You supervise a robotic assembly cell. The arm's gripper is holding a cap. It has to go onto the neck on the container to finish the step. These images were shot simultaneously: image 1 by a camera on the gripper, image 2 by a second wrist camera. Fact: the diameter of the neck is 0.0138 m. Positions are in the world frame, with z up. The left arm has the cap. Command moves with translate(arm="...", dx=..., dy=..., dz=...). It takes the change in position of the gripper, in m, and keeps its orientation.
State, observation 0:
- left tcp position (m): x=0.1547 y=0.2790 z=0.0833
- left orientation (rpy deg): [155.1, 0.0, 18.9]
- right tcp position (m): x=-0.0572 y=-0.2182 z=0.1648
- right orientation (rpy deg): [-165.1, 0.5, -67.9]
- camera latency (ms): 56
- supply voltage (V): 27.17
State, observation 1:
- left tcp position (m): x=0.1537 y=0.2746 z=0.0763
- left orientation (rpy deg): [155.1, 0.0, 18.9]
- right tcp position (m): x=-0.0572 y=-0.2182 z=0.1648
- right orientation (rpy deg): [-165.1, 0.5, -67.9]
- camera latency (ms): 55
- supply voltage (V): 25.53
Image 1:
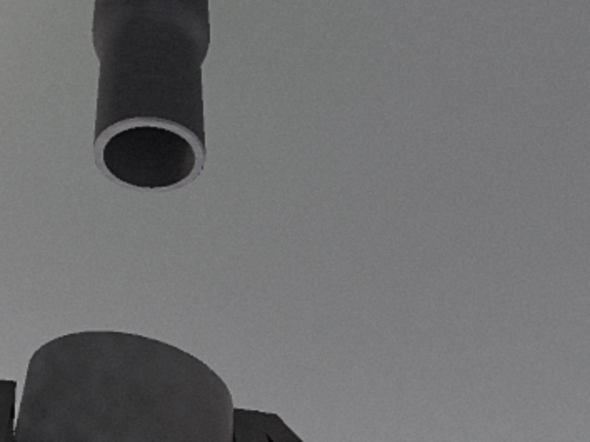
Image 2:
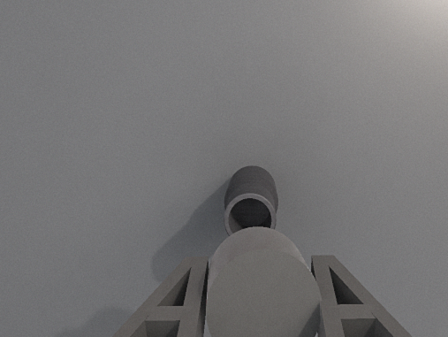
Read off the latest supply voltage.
25.53 V
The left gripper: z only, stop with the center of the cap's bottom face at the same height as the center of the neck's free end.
translate(arm="left", dx=0.0000, dy=0.0000, dz=-0.0306)
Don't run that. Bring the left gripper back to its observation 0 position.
translate(arm="left", dx=0.0010, dy=0.0044, dz=0.0070)
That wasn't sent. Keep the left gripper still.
translate(arm="left", dx=0.0000, dy=0.0000, dz=0.0000)
